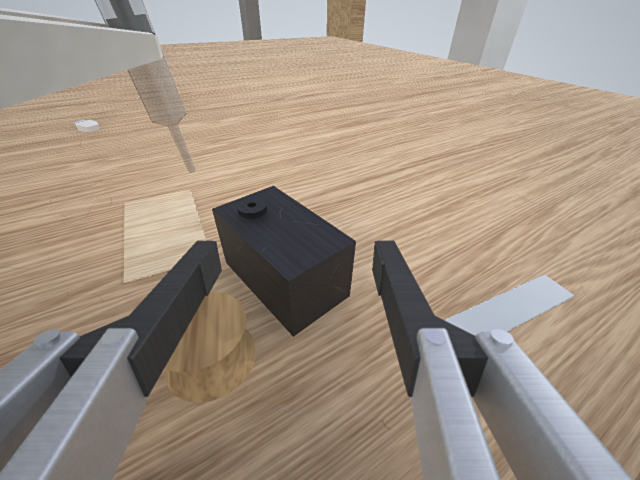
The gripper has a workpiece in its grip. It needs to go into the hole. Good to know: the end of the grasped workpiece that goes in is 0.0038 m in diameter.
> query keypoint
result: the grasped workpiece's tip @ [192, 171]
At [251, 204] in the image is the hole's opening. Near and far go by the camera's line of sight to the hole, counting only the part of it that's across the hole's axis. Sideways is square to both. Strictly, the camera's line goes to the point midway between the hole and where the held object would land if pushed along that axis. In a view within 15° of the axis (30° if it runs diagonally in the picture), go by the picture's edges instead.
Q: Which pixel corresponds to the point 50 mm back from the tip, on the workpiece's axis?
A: [128, 21]
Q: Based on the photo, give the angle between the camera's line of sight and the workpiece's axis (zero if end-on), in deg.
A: 68.1°
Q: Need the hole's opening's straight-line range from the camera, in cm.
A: 16.1 cm
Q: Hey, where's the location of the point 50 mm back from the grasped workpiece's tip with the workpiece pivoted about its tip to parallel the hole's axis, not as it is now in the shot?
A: [148, 20]
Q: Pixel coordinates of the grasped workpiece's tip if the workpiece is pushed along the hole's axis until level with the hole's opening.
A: [207, 224]
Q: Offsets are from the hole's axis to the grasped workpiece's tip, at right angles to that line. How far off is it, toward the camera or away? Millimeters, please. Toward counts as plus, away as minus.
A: +10.5 mm
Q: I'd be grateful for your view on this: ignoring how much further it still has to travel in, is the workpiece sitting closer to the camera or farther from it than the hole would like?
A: closer
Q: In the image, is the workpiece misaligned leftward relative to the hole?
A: Yes
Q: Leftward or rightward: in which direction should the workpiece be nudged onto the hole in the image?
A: Rightward
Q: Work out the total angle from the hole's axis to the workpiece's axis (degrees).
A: 7.2°
